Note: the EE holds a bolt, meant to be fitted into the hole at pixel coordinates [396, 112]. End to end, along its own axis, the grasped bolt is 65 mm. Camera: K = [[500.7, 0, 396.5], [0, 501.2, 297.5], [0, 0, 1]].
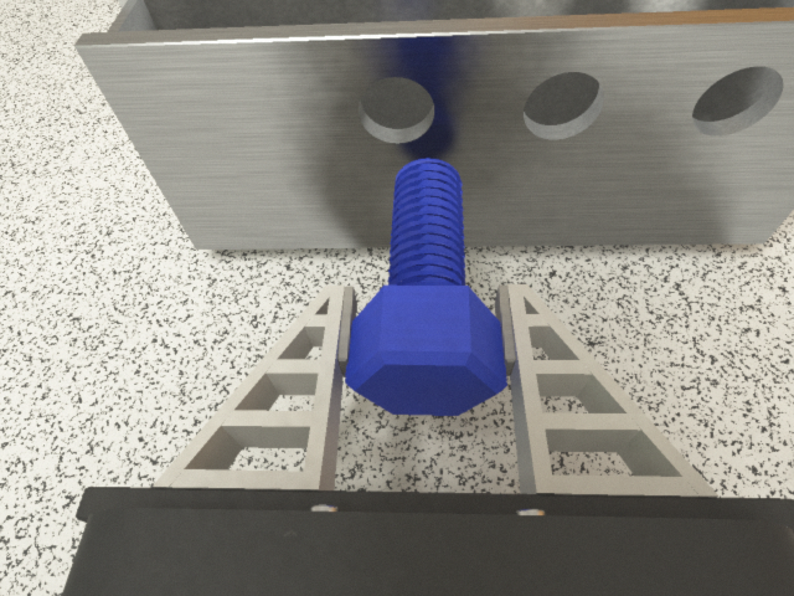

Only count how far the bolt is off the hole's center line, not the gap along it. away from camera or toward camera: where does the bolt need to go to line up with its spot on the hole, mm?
toward camera, 17.2 mm

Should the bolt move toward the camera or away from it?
toward

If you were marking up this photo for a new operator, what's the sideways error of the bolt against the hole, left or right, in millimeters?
Right, 9.2 mm

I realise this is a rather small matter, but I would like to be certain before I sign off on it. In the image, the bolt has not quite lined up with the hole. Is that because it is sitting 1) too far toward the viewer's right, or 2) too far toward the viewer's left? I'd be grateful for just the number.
1
